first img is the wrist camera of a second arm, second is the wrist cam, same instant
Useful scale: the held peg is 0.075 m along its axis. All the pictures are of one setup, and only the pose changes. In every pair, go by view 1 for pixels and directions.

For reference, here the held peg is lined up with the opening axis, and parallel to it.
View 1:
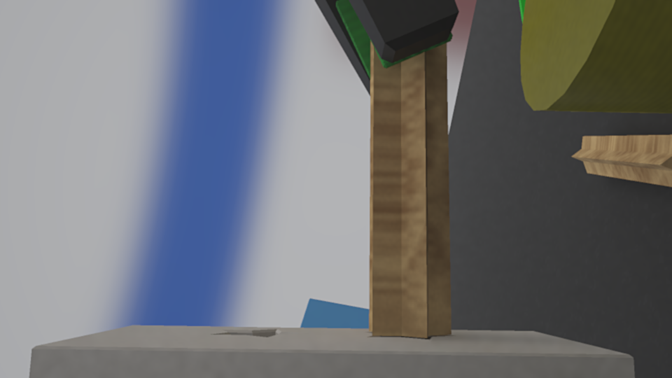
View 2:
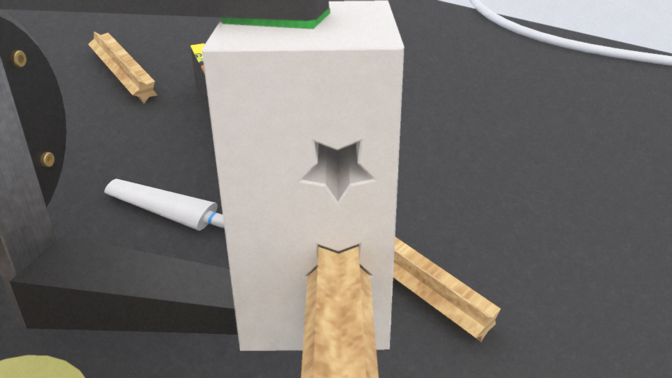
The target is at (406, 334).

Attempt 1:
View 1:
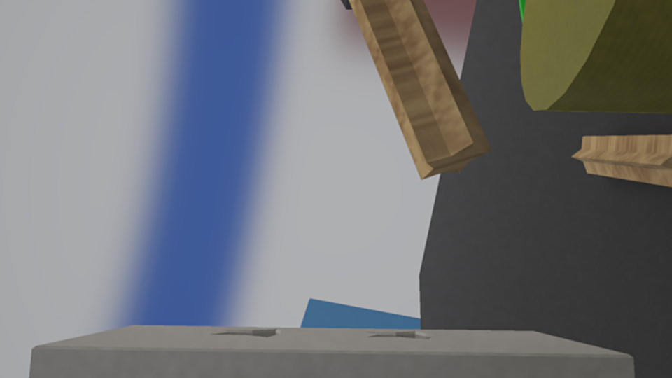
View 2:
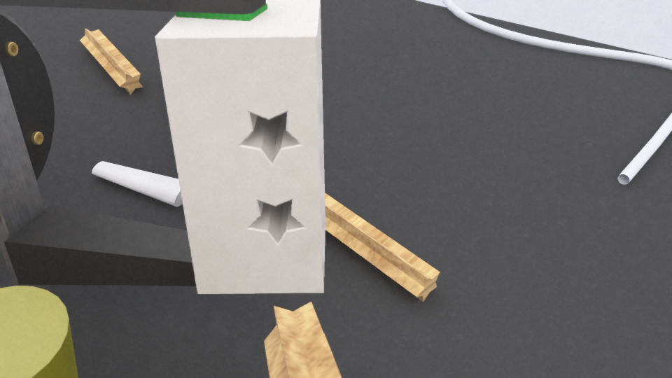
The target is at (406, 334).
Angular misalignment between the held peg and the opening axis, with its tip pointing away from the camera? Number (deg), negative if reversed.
-8
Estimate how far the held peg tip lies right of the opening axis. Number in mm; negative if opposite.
8.8

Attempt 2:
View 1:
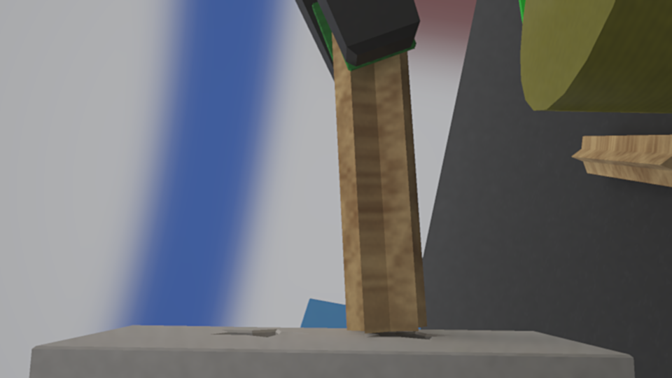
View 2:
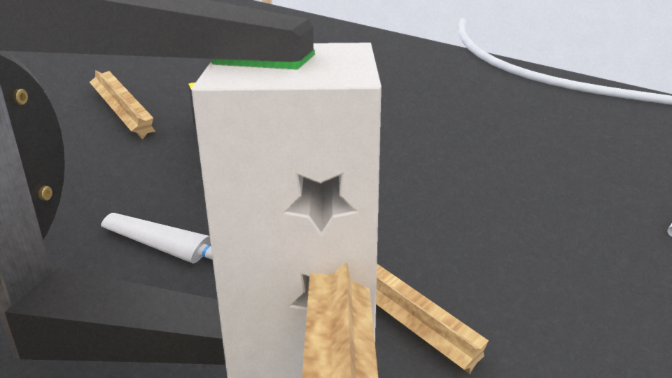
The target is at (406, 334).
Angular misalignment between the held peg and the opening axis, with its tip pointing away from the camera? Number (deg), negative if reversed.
0
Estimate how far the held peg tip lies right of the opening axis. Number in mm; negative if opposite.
-3.2

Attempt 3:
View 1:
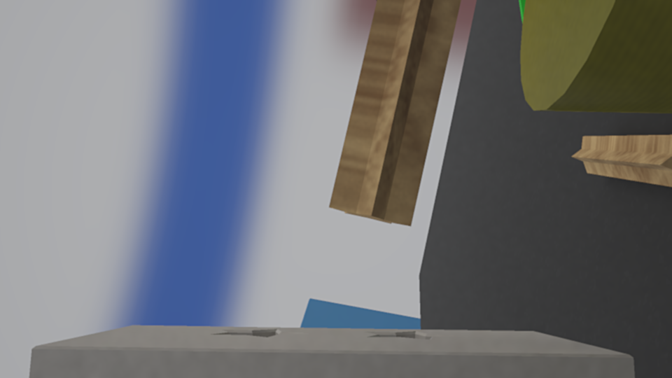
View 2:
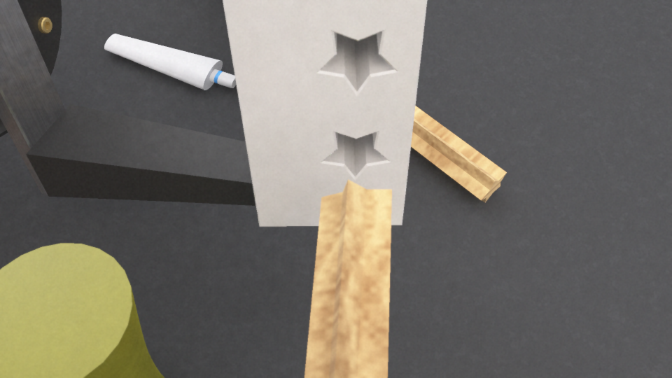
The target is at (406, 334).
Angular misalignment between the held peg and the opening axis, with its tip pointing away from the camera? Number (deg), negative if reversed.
3
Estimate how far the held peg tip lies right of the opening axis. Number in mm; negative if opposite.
-6.5

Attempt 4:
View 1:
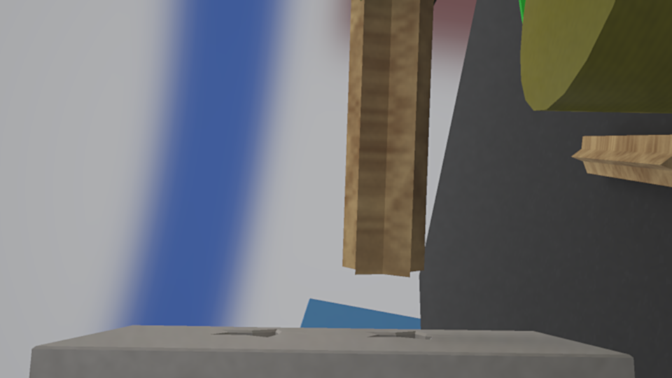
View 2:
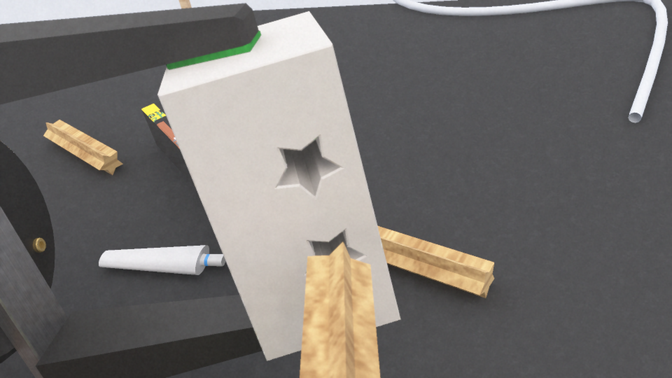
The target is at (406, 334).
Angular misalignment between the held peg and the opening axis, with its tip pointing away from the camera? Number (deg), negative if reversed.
10
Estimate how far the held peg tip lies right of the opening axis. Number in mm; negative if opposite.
-4.1

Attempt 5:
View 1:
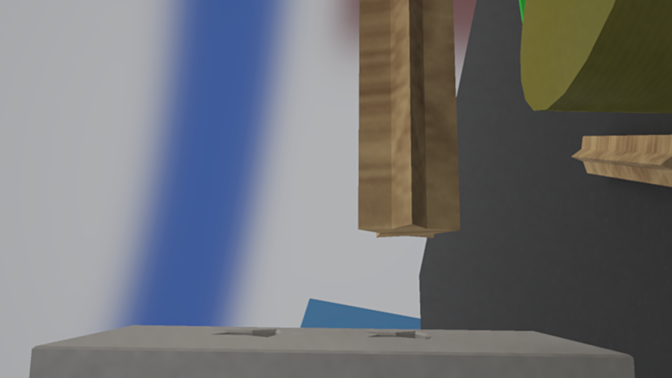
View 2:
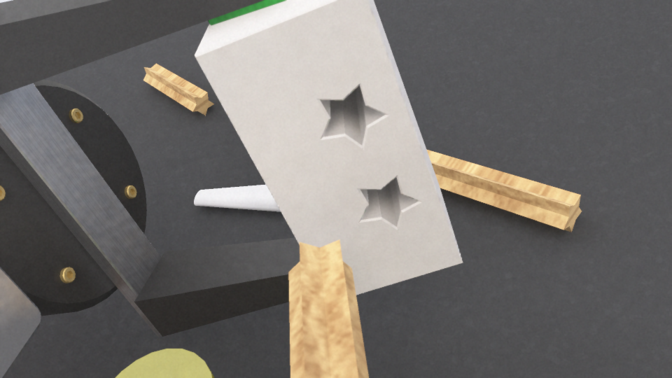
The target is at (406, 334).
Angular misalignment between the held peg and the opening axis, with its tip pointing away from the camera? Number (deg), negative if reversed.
-3
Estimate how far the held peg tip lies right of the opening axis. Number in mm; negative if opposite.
0.2
